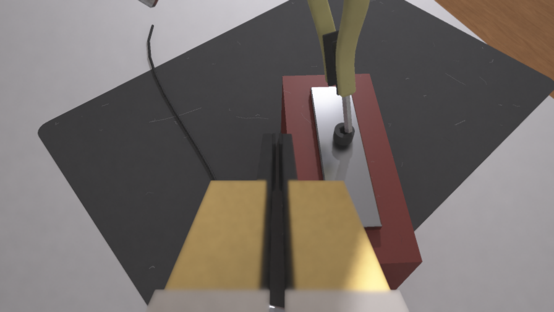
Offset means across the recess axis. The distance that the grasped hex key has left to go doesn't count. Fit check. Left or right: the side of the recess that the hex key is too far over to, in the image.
Right
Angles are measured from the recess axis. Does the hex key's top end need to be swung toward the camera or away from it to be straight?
The top end needs to be swung toward the camera.
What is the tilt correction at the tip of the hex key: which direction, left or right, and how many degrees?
Left, 15.4°
